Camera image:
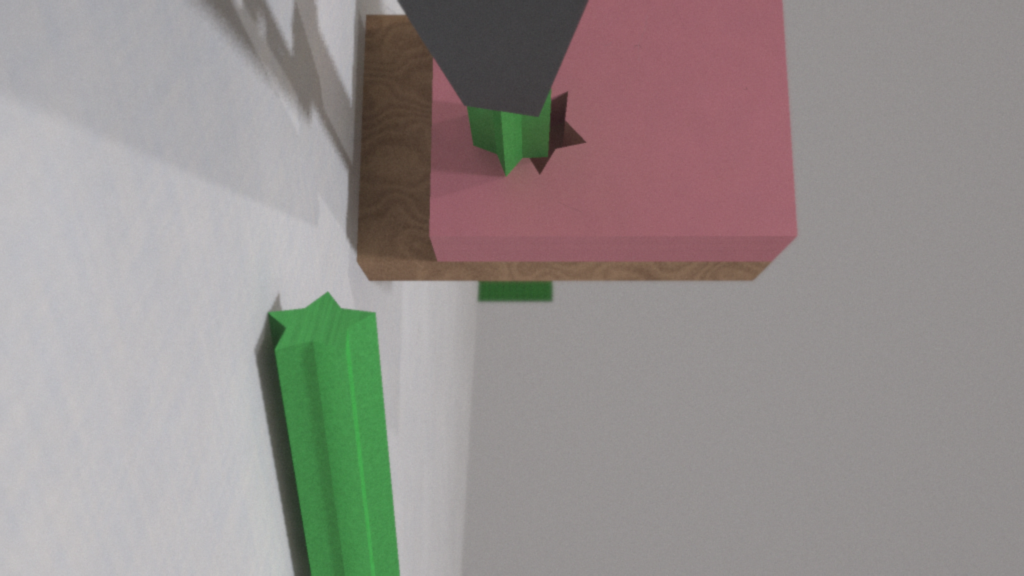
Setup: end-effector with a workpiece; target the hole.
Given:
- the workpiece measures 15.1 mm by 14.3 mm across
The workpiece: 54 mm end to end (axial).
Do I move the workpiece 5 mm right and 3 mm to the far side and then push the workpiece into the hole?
No. Roll the workpiece 9° counterclockwise, as seen from its rear end. Then make that move, and push it straight in.
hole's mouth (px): (539, 128)
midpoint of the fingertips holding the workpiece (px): (512, 52)
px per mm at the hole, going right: 5.0
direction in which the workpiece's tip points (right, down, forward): [0.02, 0.20, 0.98]
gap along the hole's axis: 0 mm
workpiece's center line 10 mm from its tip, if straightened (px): (512, 120)
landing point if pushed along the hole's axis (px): (512, 140)
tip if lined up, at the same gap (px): (539, 127)
